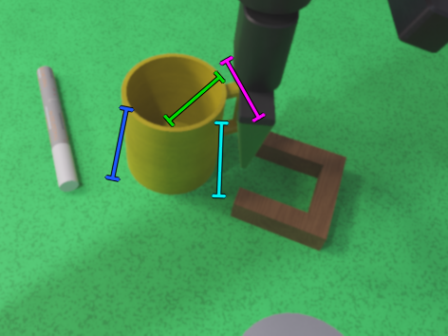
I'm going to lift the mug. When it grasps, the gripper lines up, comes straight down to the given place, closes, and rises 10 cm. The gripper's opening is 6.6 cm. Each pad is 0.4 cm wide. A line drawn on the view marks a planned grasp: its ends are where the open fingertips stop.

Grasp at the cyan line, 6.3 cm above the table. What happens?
A finger hits the mug on the way in.
